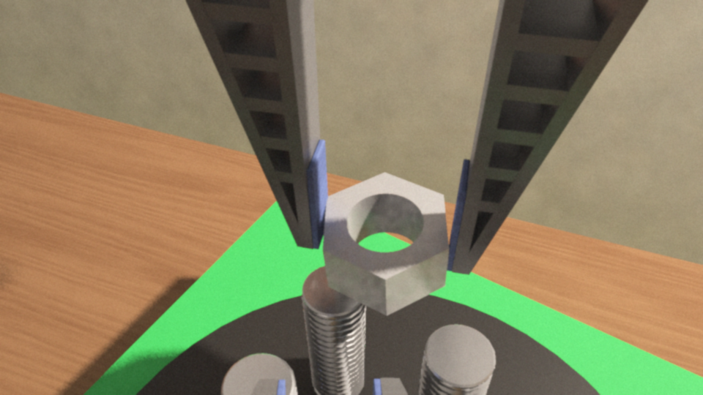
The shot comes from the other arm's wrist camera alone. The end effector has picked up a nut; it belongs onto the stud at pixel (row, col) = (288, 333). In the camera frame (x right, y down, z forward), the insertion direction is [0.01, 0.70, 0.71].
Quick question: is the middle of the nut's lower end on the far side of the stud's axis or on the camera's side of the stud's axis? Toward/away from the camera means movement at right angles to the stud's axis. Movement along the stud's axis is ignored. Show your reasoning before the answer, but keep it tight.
Lower end at [386, 260], stud at [333, 288]
Gap along the axis ≈ 10.1 mm
Pushed straight on, it lands at [384, 286]
Its miss has a component of 2.4 px away from the camera
Scale that way ≈ 3.41 px/mm
Offset = 2.4 / 3.41 = 0.7 mm
So: far side

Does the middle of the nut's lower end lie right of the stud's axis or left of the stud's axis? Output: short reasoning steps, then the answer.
Lower end at [386, 260], stud at [333, 288]
Gap along the axis ≈ 10.1 mm
Pushed straight on, it lands at [384, 286]
Its miss has a component of 51.0 px right
Scale that way ≈ 4.15 px/mm
Offset = 51.0 / 4.15 = 12.3 mm
So: right

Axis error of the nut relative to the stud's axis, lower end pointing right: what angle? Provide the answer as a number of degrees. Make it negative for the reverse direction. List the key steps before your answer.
Lower end at [386, 260]
10 mm back along its center line: [385, 232]
If it were straight, that would be at [387, 231]
The difference has a component of 2.4 px left
At about 4.63 px/mm, that's 2.4 / 4.63 = 0.5 mm
Its back end leans asin(0.5 / 10) = 3° that way, so its lower end points right
So: 3
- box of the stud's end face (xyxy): [303, 264, 363, 313]
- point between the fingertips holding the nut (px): [384, 243]
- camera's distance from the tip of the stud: 14.0 cm
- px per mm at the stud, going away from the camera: 3.4
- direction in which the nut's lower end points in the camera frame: [0.06, 0.68, 0.73]
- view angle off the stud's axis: 36 deg
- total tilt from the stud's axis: 3 deg
